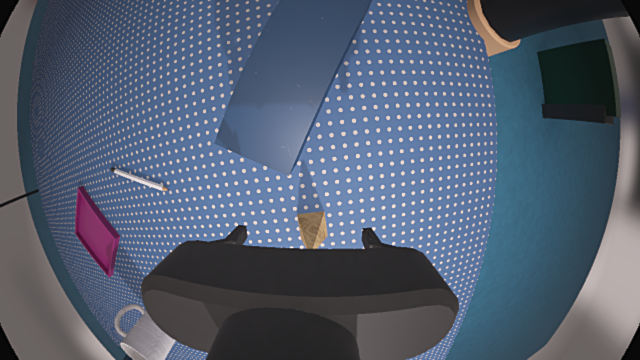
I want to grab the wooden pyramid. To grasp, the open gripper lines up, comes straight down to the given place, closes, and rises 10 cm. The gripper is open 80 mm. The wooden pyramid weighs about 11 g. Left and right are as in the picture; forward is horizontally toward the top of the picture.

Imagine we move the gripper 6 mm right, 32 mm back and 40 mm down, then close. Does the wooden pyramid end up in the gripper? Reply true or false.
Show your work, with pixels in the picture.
Open fingertips: (270, 243) and (357, 244)
Their height above the table: 44 mm
Way in: clear.
The fingers overlap it by 13 mm from their tips.
Width at the pads: 10 mm
Once gripped, the pads press on it about 15° from head-on.
Weight: about 11 g
Center of mass: (311, 231), 0 mm horizontally from the middle of where it's gripped
The pads can hold that.
Answer: true

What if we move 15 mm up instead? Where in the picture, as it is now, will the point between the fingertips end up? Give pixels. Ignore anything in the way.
(301, 244)

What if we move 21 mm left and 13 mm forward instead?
(272, 215)

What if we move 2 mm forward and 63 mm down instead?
(308, 201)

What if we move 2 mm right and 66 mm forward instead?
(305, 135)
